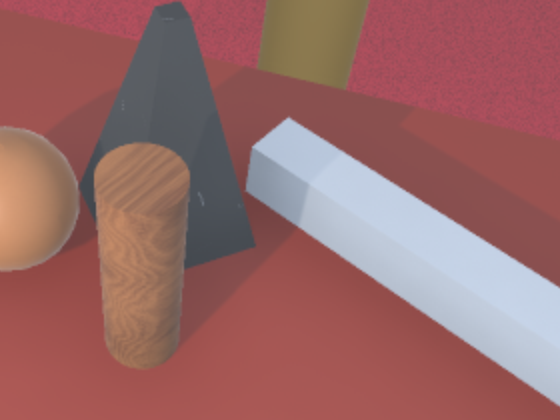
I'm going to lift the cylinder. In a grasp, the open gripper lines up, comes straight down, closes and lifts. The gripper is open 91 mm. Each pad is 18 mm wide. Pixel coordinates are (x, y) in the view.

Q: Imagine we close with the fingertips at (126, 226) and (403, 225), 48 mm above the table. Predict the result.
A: A finger hits the cylinder on the way in.
